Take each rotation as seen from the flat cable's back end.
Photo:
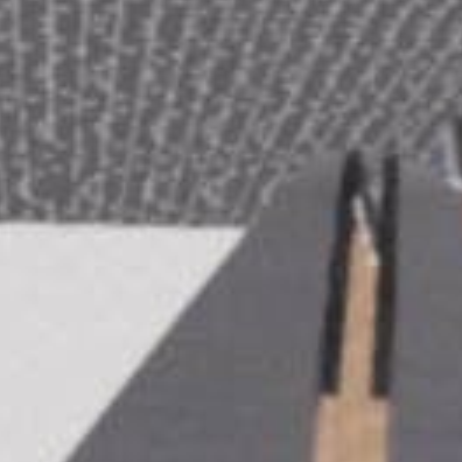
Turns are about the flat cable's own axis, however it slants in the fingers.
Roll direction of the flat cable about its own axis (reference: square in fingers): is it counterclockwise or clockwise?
counterclockwise
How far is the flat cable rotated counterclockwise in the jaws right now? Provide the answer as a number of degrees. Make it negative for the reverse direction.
18.5
